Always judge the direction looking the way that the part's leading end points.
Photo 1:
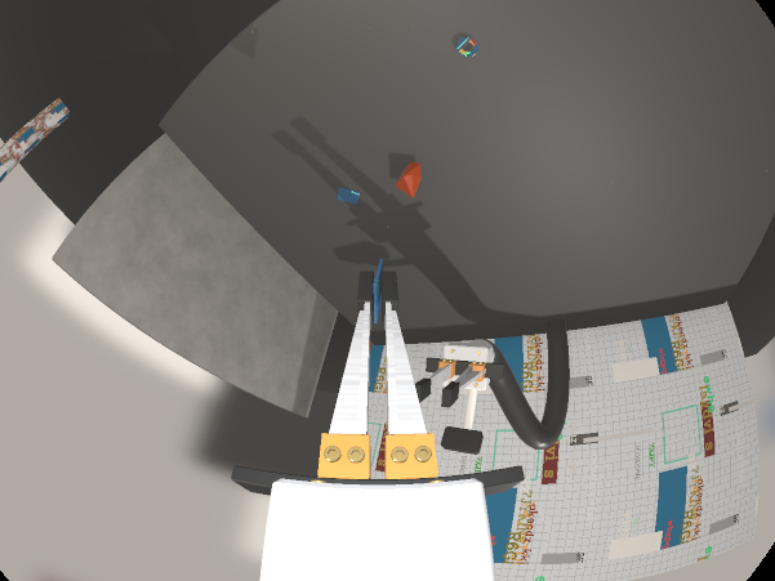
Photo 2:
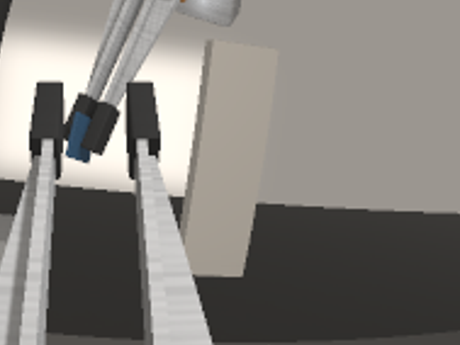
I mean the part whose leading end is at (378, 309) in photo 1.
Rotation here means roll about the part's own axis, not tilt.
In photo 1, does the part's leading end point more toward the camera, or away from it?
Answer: Away

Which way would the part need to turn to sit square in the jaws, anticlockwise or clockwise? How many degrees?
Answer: Anticlockwise, 10 degrees

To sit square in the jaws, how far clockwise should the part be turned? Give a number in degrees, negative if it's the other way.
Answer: -10

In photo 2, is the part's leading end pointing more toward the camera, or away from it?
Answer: Toward
